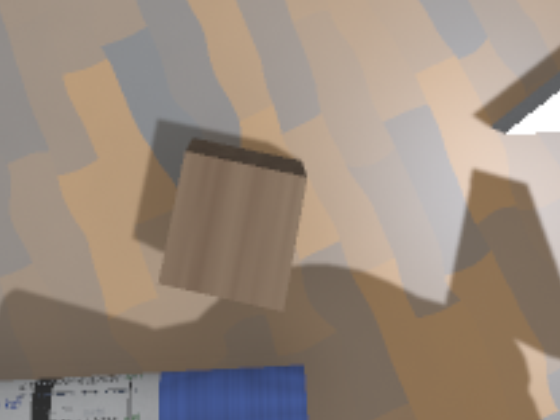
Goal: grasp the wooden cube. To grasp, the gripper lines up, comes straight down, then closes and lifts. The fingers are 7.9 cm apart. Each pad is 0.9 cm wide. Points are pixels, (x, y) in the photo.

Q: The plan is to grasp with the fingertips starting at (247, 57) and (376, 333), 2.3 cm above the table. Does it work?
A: No.
